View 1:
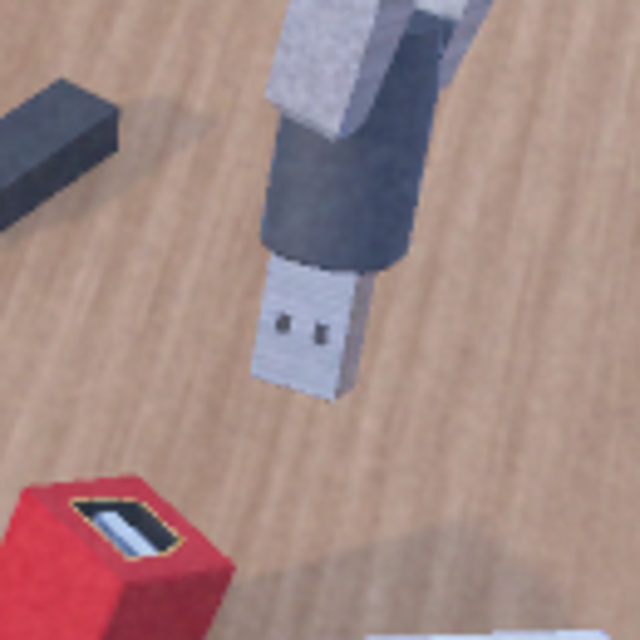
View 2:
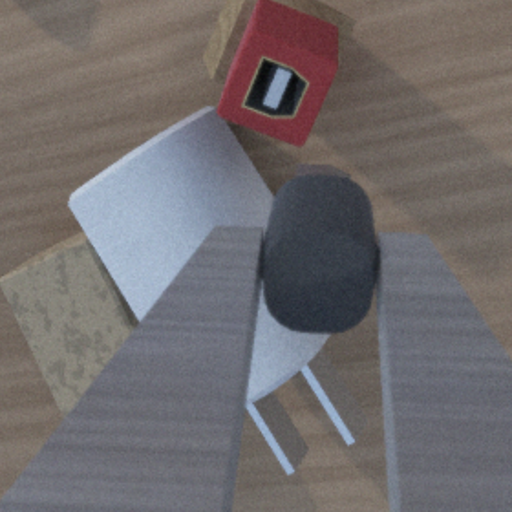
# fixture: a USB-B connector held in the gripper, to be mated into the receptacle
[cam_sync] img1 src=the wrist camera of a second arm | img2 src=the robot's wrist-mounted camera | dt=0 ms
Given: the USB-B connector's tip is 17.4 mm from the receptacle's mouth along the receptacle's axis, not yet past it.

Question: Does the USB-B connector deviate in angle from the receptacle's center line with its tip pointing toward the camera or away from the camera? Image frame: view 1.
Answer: Toward

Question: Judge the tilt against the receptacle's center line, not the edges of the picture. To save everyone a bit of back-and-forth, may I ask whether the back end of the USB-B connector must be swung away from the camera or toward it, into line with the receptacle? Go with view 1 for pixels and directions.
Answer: Toward

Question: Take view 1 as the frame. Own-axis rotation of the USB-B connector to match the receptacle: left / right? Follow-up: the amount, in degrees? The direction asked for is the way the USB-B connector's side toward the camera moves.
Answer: 20.3° left

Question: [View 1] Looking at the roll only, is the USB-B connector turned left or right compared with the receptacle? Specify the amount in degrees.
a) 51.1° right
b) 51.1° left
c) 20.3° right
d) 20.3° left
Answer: c

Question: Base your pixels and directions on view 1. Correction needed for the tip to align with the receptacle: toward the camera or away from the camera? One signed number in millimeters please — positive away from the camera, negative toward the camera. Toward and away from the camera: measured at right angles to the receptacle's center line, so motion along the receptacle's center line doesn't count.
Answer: -5.0

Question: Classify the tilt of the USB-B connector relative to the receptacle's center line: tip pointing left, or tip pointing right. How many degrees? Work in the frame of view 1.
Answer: 12.7° right

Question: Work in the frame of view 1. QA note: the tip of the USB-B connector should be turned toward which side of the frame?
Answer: Left
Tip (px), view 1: [309, 380]
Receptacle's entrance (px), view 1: [130, 526]
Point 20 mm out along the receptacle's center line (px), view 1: [210, 335]
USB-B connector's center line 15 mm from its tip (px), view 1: [338, 216]
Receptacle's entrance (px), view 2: [276, 90]
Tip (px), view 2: [323, 193]
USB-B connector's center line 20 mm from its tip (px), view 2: [320, 242]
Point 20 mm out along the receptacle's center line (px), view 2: [266, 151]
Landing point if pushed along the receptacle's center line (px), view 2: [325, 136]
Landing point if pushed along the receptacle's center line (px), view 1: [237, 542]

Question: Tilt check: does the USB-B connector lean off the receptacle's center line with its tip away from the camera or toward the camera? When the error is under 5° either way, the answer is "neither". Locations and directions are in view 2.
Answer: Away

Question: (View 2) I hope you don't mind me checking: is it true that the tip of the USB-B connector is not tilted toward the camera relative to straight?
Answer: Yes
